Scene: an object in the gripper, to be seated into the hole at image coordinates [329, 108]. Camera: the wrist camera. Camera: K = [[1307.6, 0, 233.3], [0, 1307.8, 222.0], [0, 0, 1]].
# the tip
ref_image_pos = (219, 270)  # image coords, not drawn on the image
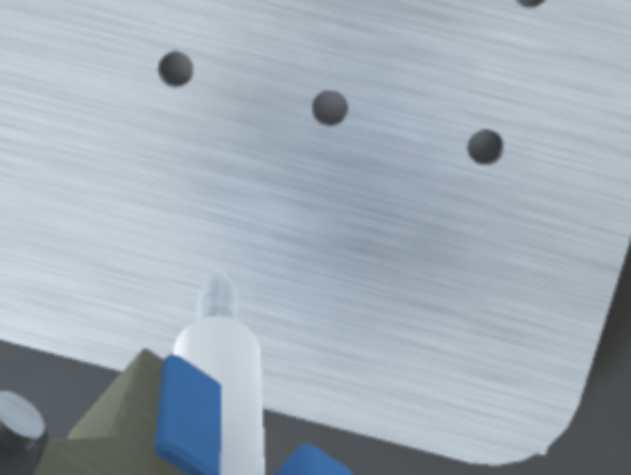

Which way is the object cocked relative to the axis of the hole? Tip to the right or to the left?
Left

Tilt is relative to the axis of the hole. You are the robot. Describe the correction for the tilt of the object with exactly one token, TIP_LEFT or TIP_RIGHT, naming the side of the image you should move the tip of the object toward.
TIP_RIGHT

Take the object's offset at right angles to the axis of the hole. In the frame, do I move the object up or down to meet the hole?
up

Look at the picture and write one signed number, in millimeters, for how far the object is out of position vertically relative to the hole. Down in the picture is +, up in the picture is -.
+17 mm

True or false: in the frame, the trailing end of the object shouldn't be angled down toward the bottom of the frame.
True

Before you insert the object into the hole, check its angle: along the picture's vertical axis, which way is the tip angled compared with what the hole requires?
Up

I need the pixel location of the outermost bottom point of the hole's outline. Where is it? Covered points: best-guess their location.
(329, 126)

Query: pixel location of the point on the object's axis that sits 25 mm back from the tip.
(217, 366)

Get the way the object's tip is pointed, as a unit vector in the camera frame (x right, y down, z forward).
[0.00, -0.40, 0.91]

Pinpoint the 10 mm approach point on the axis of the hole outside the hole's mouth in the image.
(328, 115)

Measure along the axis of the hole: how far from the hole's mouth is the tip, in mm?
Hard to tell from nearly end-on: about 27 to 48 mm. A look from the side would help.

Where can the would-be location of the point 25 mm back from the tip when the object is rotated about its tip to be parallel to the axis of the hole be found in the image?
(196, 320)

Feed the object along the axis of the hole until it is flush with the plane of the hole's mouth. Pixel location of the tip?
(244, 215)
